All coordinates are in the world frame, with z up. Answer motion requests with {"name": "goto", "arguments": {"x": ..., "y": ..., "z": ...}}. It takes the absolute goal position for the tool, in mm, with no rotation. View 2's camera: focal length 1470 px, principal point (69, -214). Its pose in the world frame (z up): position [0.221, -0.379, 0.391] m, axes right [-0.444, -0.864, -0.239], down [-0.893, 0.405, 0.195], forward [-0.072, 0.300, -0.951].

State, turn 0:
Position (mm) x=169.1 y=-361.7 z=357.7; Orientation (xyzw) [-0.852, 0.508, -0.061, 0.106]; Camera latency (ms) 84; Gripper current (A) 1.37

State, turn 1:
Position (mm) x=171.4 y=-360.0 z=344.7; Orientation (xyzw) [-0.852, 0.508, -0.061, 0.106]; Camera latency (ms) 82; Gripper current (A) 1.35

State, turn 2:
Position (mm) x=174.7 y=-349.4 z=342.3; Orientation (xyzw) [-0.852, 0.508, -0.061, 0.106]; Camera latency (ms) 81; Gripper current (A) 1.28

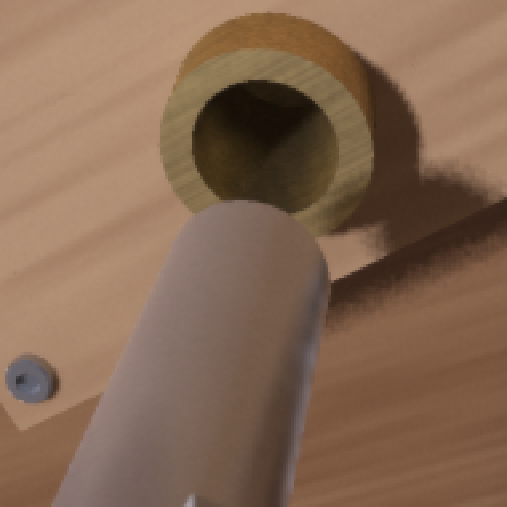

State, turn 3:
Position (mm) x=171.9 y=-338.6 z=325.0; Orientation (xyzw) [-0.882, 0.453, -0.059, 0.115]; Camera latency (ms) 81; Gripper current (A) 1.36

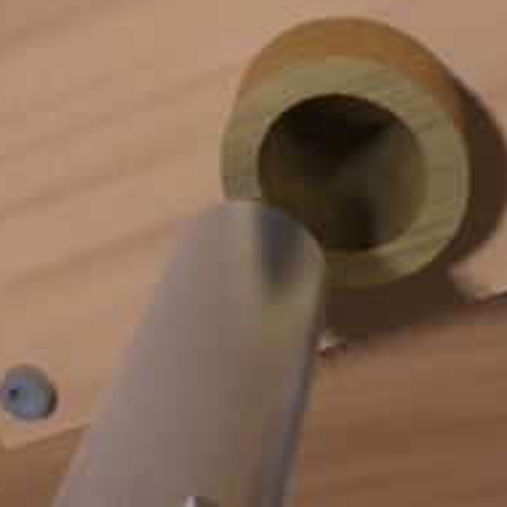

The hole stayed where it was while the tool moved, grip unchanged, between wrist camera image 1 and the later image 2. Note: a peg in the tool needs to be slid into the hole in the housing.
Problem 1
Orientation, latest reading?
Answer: [-0.882, 0.453, -0.059, 0.115]

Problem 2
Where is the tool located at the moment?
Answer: x=171.9 y=-338.6 z=325.0
